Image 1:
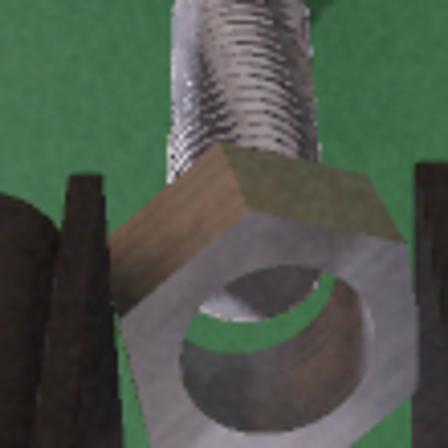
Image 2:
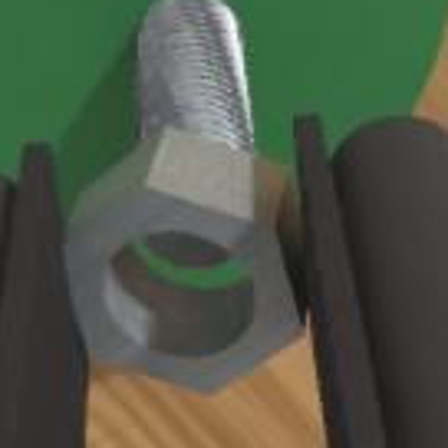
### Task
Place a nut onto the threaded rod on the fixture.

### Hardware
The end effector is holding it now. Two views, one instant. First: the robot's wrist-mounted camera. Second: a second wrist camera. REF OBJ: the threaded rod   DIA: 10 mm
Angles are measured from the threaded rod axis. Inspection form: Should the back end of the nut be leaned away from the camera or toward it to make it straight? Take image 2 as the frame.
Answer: The back end should be leaned 2° toward the camera.
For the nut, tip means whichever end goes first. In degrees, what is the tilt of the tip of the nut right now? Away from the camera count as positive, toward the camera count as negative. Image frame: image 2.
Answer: -2°
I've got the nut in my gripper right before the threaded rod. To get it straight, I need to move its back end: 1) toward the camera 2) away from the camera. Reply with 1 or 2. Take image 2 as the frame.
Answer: 1
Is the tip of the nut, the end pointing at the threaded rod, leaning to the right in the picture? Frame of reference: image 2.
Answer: Yes
